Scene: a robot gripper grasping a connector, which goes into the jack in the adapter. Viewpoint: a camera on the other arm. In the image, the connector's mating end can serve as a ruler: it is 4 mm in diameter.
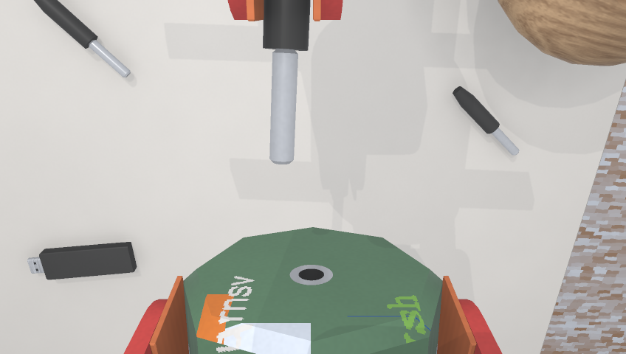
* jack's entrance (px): [311, 274]
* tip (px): [281, 162]
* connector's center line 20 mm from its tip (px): [285, 35]
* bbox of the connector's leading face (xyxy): [273, 160, 290, 164]
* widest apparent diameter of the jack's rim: 26 px
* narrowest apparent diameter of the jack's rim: 12 px
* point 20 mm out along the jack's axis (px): [311, 169]
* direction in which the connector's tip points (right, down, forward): [-0.05, 0.97, 0.25]
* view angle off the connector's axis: 77.4°
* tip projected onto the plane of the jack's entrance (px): [283, 282]

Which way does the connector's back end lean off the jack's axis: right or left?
right

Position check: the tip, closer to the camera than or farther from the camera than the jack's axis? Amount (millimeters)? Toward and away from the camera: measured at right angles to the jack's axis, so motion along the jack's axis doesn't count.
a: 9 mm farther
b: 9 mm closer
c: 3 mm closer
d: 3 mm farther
c

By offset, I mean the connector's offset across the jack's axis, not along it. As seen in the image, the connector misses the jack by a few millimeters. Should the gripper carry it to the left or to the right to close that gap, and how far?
To the right, 5 mm
